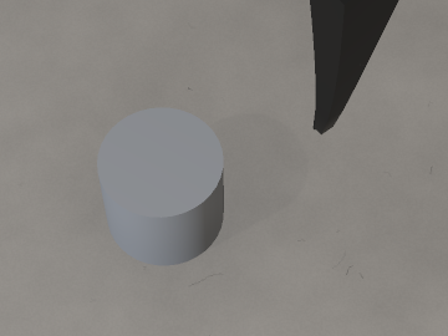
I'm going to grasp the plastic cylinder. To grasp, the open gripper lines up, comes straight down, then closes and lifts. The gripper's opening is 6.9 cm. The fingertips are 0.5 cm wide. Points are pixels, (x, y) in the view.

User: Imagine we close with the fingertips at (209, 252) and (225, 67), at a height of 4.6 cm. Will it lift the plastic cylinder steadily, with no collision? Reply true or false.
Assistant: false
